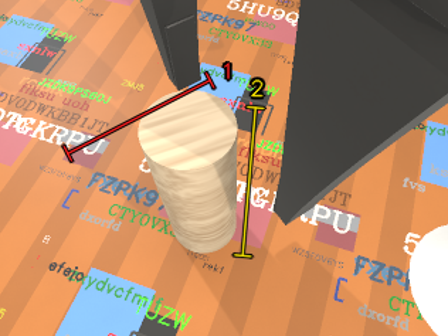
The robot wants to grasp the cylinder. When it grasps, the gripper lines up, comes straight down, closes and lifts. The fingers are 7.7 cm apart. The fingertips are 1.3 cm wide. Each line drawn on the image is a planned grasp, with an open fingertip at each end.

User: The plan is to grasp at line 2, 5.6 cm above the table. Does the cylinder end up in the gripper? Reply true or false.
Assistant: false
